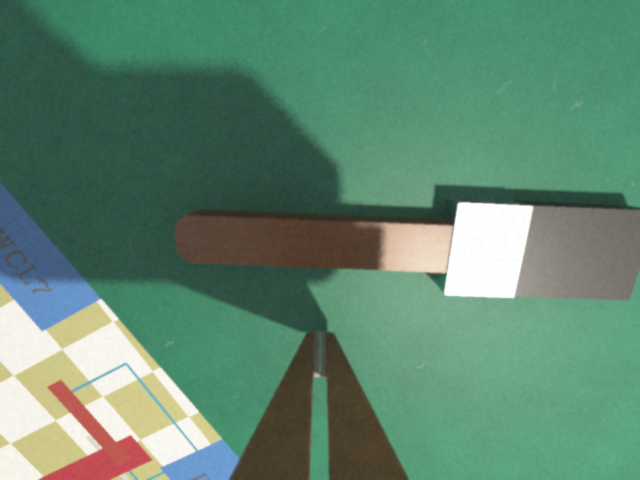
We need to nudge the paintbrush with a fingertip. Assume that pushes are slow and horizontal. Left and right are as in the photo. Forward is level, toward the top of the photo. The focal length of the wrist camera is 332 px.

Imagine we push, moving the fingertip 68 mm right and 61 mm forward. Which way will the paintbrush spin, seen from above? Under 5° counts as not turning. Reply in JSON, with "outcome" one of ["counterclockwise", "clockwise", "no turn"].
{"outcome": "no turn"}

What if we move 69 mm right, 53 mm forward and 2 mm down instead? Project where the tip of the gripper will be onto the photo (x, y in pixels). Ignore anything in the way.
[501, 211]

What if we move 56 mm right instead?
[453, 337]
